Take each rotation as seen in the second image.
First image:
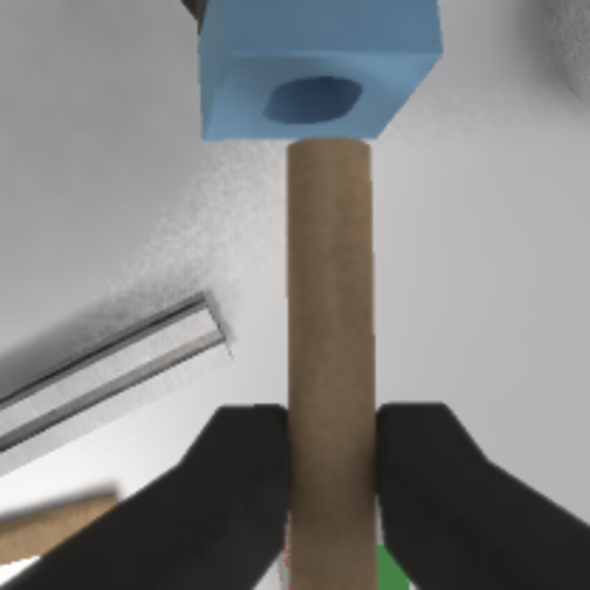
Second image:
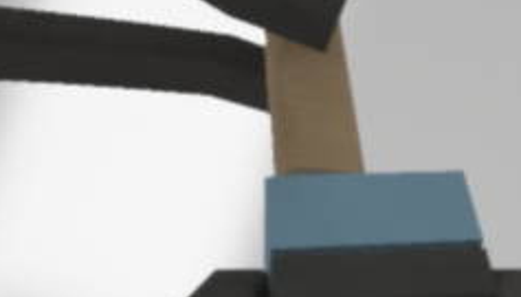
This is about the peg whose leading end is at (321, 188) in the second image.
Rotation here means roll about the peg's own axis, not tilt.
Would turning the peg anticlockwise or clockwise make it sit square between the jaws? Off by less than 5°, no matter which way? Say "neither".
neither

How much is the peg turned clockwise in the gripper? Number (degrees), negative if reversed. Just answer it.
2
